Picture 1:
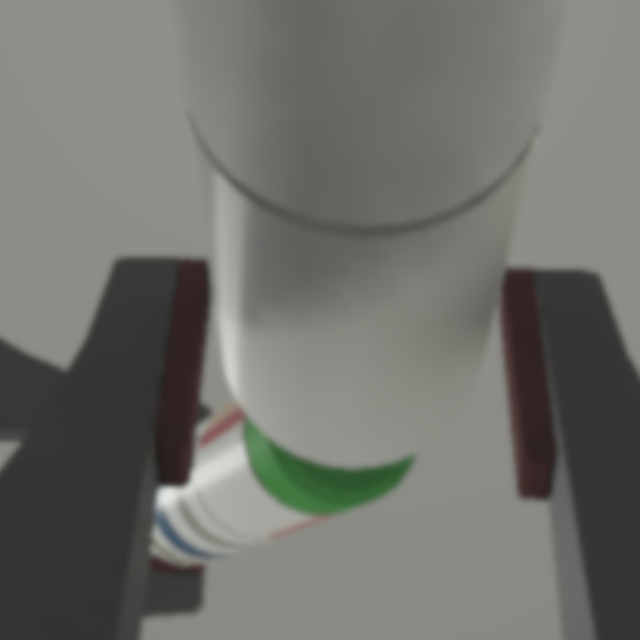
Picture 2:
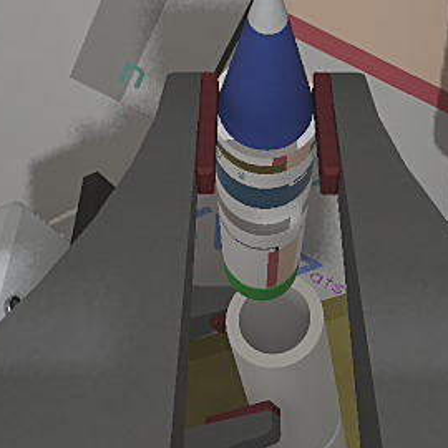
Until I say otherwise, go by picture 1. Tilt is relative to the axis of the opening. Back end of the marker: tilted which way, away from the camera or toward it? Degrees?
Away from the camera, 7.8°
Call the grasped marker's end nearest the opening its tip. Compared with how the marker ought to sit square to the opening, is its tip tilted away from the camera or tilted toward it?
Toward it
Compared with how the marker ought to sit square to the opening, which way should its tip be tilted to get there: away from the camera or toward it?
Away from the camera
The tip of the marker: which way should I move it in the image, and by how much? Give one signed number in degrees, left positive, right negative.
16.4°
